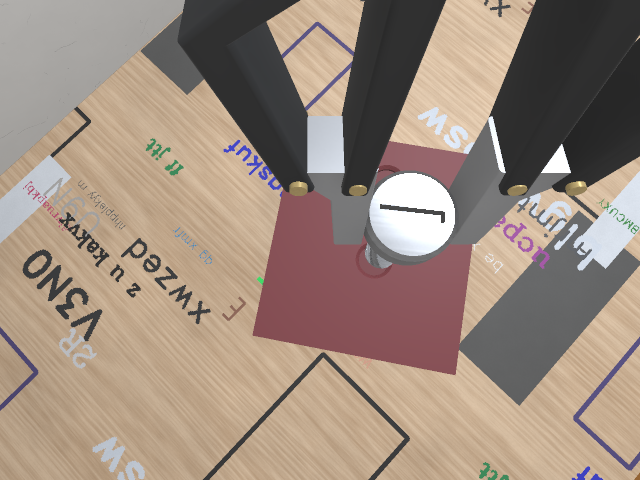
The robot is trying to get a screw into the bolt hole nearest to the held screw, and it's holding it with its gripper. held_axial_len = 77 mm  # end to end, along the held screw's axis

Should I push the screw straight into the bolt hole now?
Yes. It's lined up and straight, so slide it straight in.
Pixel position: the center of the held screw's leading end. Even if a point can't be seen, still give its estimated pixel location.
[380, 253]
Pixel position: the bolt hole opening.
[374, 259]
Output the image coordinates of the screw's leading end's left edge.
[365, 253]
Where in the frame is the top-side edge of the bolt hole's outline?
[373, 245]
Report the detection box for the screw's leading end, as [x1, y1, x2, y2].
[365, 238, 394, 267]
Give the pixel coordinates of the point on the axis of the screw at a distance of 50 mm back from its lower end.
[397, 231]
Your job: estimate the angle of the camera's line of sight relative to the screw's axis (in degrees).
12.1°
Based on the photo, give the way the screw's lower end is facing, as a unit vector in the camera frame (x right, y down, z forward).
[0.01, 0.19, 0.98]
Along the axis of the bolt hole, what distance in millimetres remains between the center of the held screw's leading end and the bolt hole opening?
Unclear from nearly end-on: about 15 to 40 mm. A side view would help.
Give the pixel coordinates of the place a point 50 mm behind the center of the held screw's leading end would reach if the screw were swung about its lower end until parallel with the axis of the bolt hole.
[395, 235]
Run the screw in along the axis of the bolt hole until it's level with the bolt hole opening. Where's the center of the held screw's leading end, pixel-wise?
[373, 260]
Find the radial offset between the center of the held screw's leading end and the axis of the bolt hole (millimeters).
0.3 mm
